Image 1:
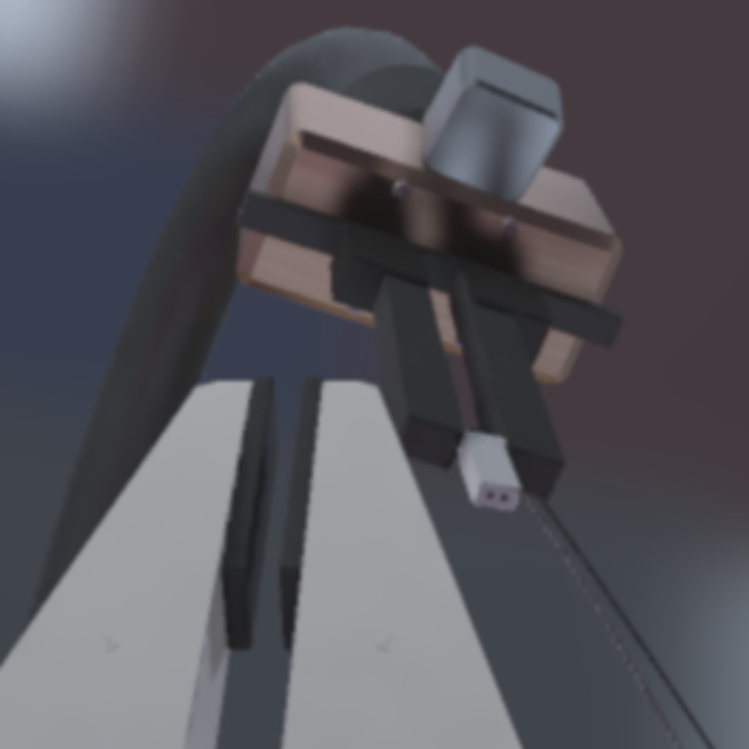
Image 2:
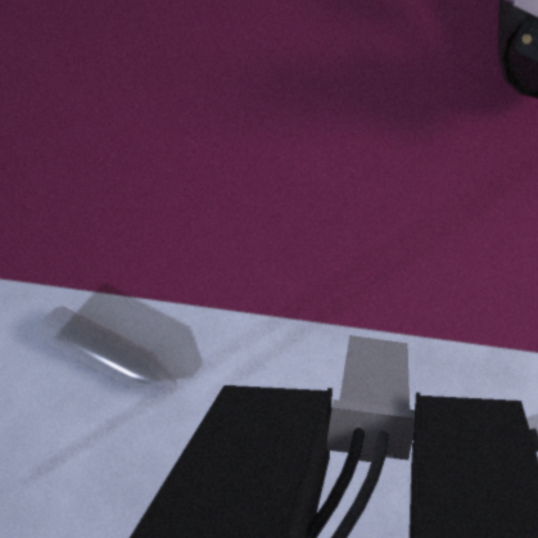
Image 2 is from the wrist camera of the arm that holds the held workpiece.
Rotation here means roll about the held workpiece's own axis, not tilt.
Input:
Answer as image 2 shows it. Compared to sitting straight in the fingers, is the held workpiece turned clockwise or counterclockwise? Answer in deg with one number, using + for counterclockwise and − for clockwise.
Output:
-6
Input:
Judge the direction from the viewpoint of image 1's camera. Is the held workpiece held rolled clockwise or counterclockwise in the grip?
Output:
counterclockwise
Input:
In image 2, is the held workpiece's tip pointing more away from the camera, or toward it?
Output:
away
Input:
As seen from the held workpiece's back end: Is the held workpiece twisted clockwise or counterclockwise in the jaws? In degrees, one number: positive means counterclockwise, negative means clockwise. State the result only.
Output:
-6
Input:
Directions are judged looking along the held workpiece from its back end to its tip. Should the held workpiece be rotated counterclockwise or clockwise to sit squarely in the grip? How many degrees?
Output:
counterclockwise, 6°
